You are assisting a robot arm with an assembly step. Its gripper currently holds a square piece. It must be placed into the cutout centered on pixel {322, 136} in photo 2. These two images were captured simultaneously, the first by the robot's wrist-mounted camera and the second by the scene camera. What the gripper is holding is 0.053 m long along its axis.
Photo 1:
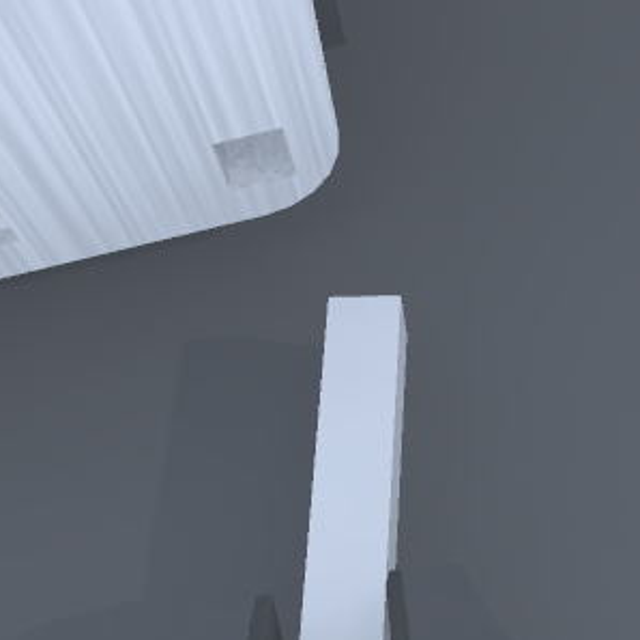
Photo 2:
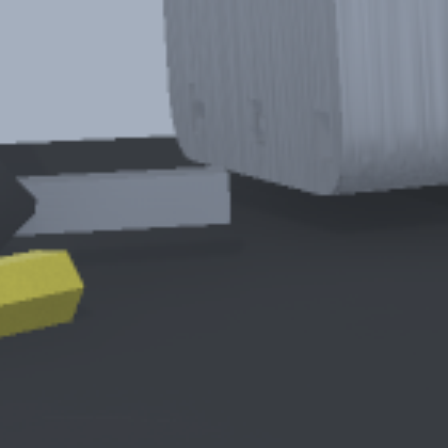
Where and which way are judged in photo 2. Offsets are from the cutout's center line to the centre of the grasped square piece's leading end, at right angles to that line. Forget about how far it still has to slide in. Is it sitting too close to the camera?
Yes
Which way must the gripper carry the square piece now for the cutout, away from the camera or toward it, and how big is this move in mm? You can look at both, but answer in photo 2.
Away from the camera, 8.4 mm.
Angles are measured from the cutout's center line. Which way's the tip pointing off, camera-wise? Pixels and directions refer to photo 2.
Toward the camera.
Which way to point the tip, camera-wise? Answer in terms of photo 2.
Away from the camera.
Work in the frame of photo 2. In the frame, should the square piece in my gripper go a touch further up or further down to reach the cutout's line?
up
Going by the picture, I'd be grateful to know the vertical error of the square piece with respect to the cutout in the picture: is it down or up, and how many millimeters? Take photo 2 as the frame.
Down, 7.9 mm
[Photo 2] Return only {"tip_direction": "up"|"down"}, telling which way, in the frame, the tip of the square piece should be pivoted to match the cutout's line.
{"tip_direction": "up"}
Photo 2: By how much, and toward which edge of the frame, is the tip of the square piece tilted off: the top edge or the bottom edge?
2.3° toward the bottom edge
